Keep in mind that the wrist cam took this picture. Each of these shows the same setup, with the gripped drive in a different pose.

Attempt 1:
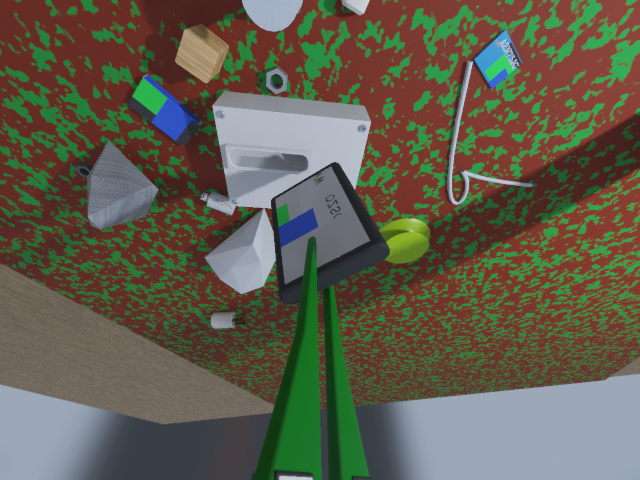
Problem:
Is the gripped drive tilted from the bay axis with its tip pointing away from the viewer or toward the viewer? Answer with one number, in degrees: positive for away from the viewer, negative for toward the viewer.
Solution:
6
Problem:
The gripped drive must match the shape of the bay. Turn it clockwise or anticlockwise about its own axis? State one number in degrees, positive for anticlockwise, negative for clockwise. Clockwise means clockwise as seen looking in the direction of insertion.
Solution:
-33
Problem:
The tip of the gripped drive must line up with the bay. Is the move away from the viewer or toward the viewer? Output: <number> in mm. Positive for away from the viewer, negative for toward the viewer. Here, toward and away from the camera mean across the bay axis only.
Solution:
-0.4
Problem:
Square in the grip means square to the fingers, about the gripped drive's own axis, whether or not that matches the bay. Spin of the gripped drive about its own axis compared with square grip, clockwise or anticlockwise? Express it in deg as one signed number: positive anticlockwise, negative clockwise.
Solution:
-2
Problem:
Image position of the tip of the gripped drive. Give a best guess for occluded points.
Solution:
x=305, y=186

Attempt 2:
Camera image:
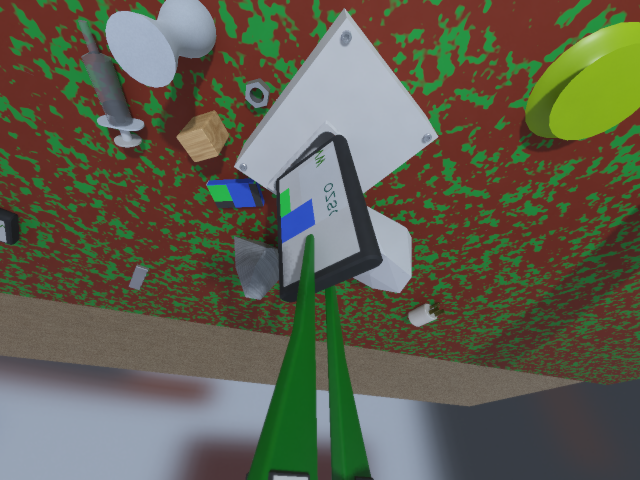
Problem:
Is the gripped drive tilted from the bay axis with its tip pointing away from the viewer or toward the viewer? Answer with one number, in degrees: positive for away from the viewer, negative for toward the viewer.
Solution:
-6
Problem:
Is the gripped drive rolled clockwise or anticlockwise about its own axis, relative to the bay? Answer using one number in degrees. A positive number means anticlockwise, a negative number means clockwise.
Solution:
-10
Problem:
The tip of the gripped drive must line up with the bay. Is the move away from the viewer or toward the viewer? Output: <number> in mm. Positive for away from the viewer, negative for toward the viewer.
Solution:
5.3
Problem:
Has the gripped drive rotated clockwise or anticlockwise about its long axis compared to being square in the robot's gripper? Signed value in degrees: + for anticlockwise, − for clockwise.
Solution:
9
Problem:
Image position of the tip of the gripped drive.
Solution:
x=309, y=162

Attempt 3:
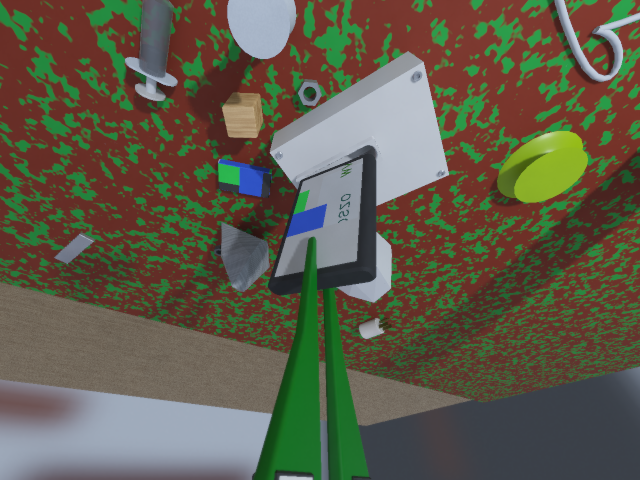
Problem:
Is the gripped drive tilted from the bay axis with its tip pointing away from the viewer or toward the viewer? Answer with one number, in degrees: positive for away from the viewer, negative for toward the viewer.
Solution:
-4
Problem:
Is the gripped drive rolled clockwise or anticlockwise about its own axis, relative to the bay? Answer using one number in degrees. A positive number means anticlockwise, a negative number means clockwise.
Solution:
0
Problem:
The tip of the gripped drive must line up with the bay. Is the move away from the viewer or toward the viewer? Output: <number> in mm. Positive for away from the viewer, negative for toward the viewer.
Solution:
6.4
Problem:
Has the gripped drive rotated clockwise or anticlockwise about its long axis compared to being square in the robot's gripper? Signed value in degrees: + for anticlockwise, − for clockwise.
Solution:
0
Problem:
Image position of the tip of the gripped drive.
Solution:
x=336, y=173
